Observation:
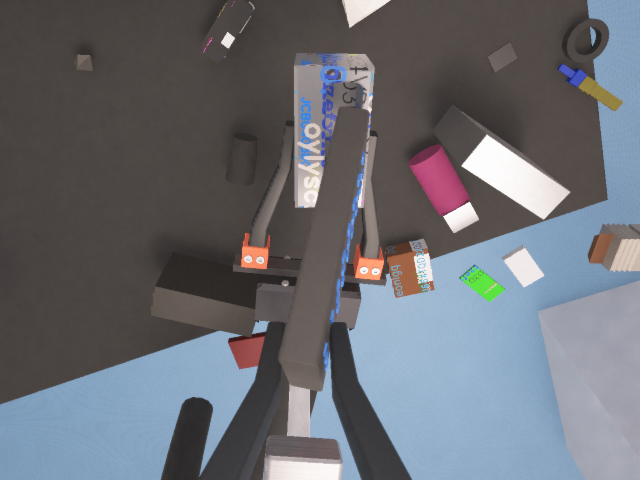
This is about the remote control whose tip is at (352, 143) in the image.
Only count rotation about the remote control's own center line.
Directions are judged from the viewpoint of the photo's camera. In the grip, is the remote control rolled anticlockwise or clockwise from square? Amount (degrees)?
3 degrees anticlockwise
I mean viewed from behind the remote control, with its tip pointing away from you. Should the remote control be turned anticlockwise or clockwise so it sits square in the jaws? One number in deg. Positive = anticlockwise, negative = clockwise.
-3
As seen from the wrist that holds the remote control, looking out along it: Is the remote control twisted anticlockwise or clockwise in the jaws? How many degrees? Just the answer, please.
3 degrees anticlockwise
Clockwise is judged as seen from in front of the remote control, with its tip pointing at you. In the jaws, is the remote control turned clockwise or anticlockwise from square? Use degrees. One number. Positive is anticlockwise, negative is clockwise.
-3
